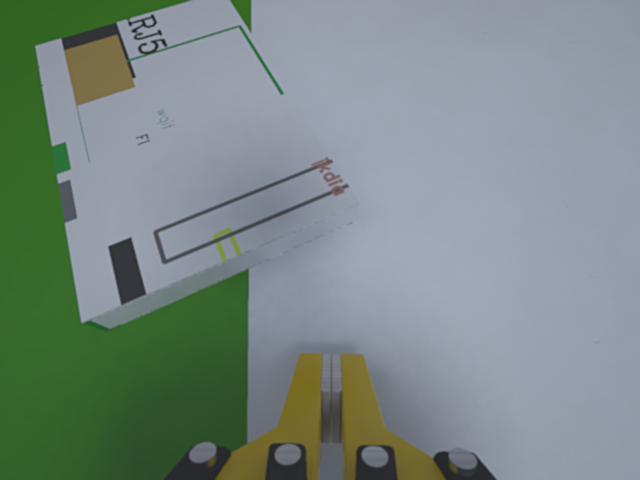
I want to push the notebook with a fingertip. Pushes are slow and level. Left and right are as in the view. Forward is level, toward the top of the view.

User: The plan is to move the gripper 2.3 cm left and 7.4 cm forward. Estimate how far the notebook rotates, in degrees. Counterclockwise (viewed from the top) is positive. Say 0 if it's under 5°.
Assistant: 9
